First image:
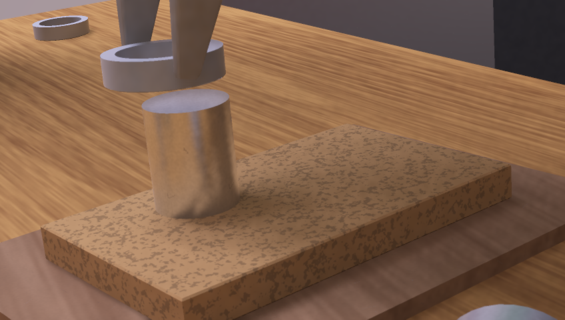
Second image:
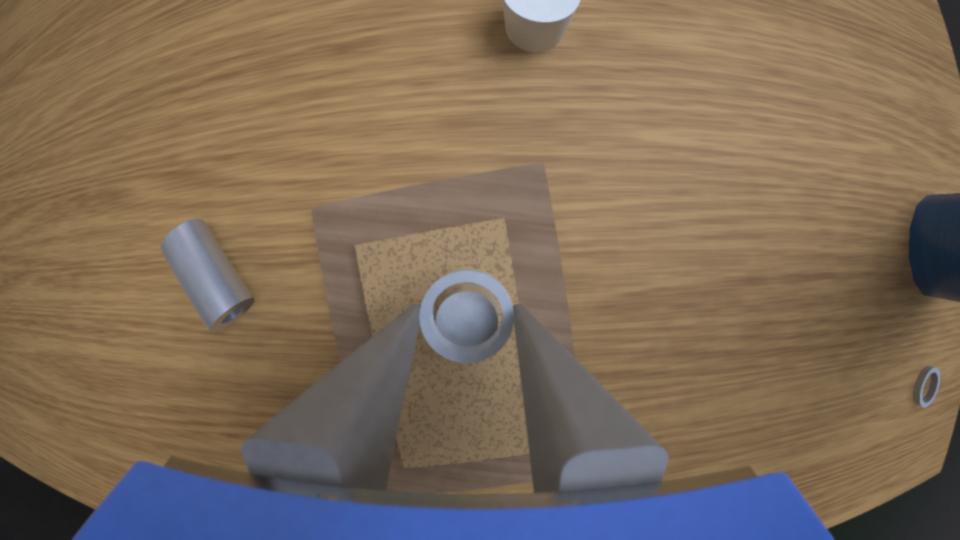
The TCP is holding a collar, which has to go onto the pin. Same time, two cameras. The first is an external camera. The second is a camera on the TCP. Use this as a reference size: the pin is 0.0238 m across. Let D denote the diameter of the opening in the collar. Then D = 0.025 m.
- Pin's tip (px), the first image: [185, 100]
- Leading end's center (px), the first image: [165, 79]
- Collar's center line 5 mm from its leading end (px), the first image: [163, 60]
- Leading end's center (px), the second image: [467, 313]
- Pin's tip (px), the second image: [466, 322]
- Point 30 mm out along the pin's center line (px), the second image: [460, 341]
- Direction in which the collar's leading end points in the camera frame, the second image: [0.00, -0.10, 0.99]
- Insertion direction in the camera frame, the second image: [0.04, -0.07, 1.00]
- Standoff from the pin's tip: 0.7 cm
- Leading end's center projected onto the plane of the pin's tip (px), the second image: [468, 310]
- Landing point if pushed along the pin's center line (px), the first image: [168, 103]

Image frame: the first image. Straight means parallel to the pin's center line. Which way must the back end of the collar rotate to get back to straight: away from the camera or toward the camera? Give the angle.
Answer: Toward the camera, 3°

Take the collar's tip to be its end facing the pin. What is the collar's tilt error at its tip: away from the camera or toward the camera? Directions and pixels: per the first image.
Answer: The tip is off by 3° toward the camera.

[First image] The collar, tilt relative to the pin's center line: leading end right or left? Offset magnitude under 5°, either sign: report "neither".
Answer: neither
